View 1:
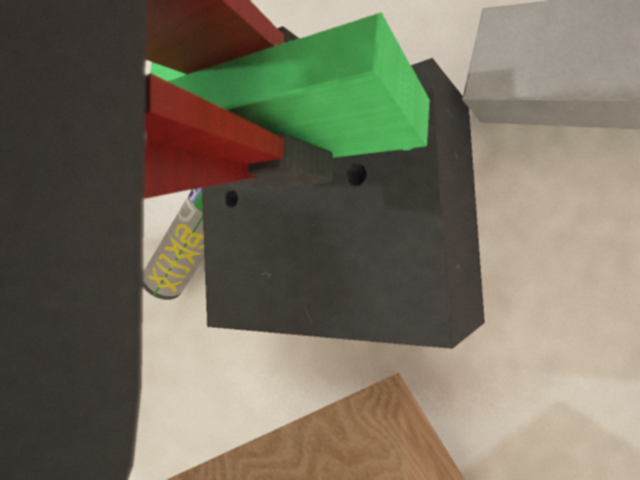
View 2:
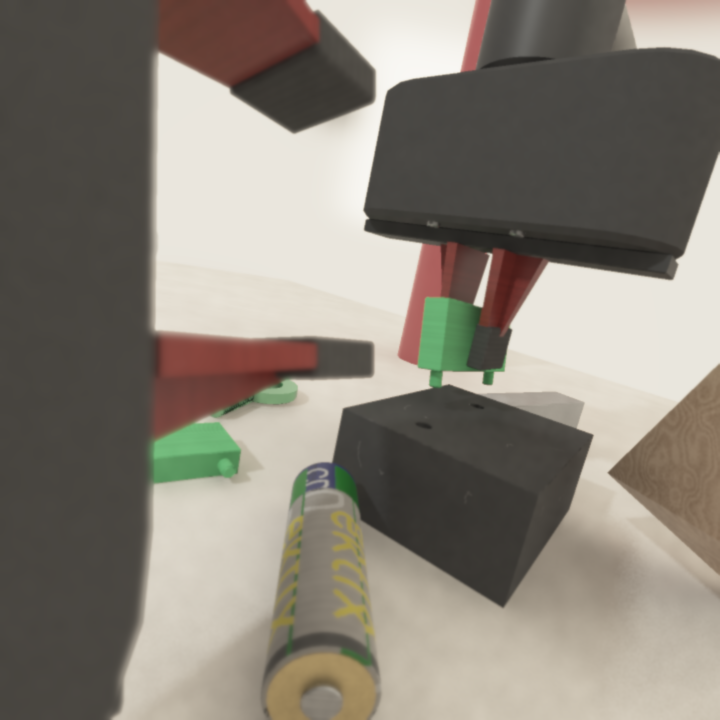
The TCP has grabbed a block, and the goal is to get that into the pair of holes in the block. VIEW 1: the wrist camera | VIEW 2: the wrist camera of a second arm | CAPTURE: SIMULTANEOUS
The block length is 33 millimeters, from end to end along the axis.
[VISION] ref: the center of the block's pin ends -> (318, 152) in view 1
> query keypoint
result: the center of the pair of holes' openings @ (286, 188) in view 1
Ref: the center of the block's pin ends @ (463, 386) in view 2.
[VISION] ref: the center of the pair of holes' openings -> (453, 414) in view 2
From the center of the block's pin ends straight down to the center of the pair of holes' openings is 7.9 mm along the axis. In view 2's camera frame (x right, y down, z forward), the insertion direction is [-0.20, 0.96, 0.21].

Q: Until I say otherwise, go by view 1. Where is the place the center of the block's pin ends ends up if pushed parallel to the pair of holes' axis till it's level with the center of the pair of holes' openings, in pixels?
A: (334, 158)
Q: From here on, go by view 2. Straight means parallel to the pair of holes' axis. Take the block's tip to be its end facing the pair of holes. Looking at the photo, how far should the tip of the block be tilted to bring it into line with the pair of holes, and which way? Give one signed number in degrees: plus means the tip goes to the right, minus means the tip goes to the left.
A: -7.3°
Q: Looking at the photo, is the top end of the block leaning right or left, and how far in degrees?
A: Left, 7.3°
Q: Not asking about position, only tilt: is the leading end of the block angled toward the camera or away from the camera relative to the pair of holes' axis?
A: toward
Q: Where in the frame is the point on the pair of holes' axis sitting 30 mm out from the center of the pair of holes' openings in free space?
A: (472, 339)
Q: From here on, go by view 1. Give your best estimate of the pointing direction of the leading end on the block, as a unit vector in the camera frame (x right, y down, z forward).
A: [0.51, 0.18, 0.84]
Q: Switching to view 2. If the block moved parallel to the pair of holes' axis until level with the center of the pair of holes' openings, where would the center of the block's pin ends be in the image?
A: (459, 403)
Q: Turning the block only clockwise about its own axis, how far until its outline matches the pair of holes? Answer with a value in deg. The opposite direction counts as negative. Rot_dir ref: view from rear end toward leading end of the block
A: -4.1
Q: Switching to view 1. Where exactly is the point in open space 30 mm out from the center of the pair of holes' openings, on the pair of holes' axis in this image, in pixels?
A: (203, 172)
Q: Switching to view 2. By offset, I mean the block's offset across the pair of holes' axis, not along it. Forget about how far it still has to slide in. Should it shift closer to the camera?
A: Yes
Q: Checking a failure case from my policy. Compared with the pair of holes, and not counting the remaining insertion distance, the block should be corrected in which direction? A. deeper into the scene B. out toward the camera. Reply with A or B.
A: B
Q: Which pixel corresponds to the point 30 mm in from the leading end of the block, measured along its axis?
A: (472, 314)
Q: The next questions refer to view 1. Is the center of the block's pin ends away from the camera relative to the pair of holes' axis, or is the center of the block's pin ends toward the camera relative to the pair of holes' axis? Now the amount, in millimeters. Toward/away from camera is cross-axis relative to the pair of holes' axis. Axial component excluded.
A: toward, 14.2 mm
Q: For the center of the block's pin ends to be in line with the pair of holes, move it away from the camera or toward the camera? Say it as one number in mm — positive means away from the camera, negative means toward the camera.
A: 14.2
